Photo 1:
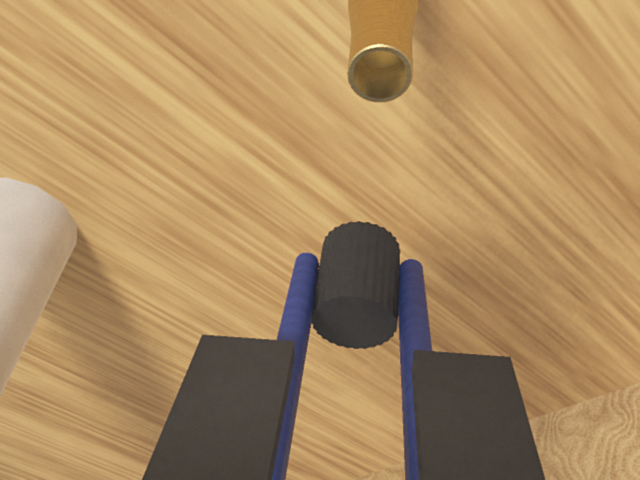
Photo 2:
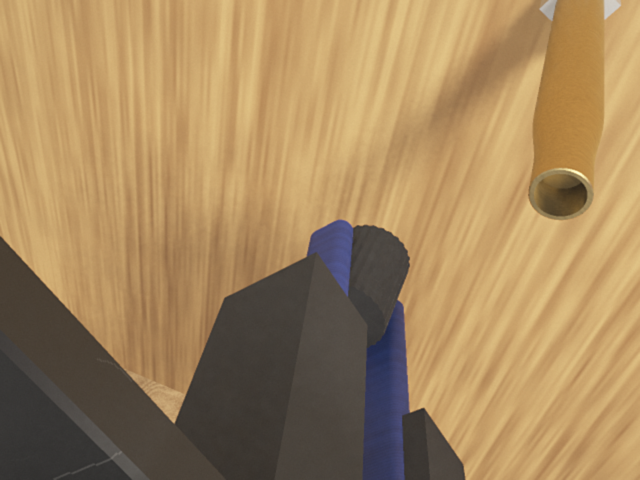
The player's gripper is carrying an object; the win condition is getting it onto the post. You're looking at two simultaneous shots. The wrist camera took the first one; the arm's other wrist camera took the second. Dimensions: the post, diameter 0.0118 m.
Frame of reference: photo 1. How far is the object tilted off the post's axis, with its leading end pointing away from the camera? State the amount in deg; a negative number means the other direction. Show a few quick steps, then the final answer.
If it were straight, the object would be seen about 47° from end-on
It's seen about 46° from end-on
Its tail end leans 47 - 46 = 1° towards the camera, so its leading end points away from the camera
So: 1

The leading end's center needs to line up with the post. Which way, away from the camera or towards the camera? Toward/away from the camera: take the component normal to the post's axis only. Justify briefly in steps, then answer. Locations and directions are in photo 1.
Photo 1: leading end at (361, 249), post at (379, 75)
Photo 2: leading end at (372, 257), post at (560, 195)
Let g be the gap along the axis, d the offset away from photo 1's camera, and s the offset to the right in photo 1
s ≈ -1.9 mm
In photo 1 it looks 37.5 mm out along the axis: 0.52 g + 0.85 d + 0.01 s = 37.5
In photo 2 it looks -37.8 mm across the axis (right is positive): -0.9 d + 0.44 s = -37.8
Solving: g = 5.0 mm, d = 41.1 mm
So: Towards

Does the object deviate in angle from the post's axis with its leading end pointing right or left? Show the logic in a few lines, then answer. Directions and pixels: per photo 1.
Leading end at (361, 249)
20 mm back along its center line: (354, 321)
If it were straight, that would be at (356, 322)
The difference has a component of 2.9 px left
At about 5.01 px/mm, that's 2.9 / 5.01 = 0.6 mm
Its tail end leans asin(0.6 / 20) = 2° that way, so its leading end points right
So: Right
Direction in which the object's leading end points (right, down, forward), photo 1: [0.12, -0.71, 0.70]
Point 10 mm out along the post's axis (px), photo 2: (557, 225)
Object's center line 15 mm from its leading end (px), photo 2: (352, 299)
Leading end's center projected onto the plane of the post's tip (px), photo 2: (377, 245)
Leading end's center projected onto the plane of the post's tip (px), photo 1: (362, 235)

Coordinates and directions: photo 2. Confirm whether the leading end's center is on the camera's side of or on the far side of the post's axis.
Far side

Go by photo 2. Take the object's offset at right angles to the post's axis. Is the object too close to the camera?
No.

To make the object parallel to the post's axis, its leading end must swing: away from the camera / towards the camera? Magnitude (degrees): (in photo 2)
Towards, 2°

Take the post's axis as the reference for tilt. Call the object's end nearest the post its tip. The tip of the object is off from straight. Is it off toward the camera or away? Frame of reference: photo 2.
away
